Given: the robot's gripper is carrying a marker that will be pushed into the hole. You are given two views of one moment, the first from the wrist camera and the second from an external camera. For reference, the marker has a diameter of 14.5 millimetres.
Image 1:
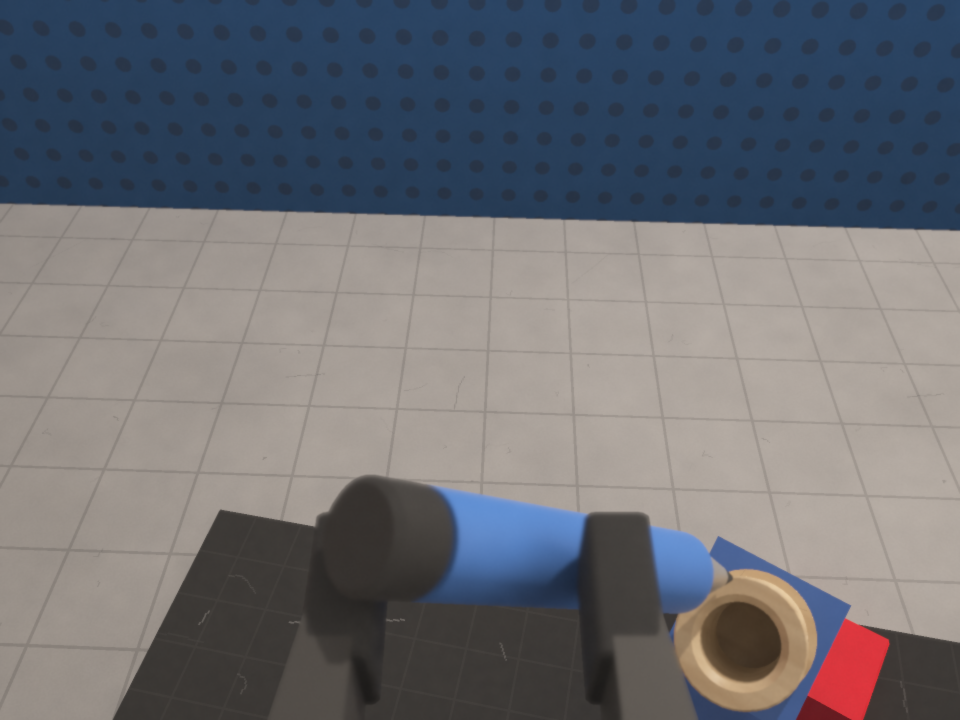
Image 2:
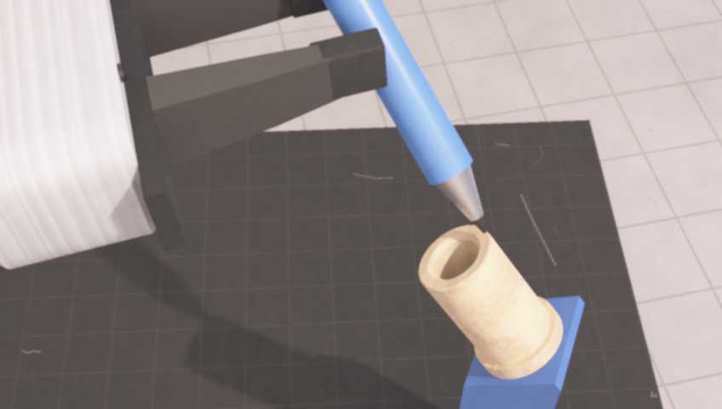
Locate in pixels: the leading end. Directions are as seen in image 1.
(729, 577)
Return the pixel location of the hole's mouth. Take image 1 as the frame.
(739, 642)
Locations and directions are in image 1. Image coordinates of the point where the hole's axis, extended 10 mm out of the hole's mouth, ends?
(735, 645)
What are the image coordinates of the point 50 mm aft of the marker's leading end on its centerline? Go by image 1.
(587, 561)
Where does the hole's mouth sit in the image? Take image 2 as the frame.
(453, 256)
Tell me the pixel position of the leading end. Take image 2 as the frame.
(485, 232)
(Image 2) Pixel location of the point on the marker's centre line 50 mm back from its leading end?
(403, 89)
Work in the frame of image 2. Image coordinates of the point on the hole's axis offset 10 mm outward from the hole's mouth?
(437, 235)
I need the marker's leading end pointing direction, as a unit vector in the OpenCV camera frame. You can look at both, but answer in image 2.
[0.50, 0.84, 0.21]
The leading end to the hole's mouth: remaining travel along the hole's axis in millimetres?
1.7 mm
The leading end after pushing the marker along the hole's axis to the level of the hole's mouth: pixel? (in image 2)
(488, 235)
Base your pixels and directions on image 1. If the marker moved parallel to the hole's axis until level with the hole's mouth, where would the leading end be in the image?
(730, 577)
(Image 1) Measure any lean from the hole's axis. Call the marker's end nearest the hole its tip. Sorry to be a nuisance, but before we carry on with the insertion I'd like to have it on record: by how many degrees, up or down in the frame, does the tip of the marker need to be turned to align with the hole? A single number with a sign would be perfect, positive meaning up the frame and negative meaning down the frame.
+2°
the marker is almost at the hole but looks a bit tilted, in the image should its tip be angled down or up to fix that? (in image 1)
its tip should be angled up.
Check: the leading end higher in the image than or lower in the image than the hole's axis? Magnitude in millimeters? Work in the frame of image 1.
higher, 12.3 mm
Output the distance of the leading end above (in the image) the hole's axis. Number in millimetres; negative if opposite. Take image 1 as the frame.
12.3
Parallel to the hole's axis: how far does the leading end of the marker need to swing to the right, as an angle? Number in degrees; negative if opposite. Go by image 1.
-21
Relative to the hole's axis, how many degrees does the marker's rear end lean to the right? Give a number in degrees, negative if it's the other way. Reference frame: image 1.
-21
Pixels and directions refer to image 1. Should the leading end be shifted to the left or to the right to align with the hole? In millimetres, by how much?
right, 0.9 mm
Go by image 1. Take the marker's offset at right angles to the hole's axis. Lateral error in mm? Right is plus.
-0.9 mm
